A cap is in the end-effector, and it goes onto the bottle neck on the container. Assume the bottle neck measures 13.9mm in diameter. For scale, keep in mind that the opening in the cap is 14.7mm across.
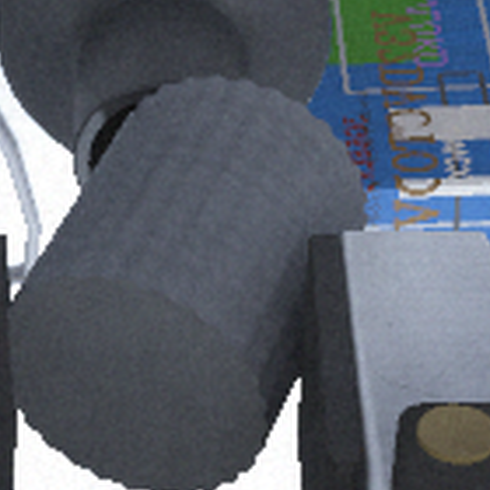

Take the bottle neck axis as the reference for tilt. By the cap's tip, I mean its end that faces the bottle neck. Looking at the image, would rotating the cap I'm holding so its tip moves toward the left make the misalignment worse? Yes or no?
No

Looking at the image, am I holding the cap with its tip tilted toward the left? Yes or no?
No

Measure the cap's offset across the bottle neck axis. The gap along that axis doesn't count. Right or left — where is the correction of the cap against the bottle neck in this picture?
Left

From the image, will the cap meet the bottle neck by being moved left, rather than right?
Yes

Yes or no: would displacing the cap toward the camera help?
No

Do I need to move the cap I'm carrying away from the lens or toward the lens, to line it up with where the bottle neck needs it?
I need to move it away from the lens.

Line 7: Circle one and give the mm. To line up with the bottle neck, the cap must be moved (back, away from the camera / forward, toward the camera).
Back, away from the camera, 0.7 mm

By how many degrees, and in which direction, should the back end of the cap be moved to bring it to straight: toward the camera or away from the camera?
4°, toward the camera

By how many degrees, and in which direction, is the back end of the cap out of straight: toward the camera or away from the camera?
4°, away from the camera

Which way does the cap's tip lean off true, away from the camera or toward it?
Toward
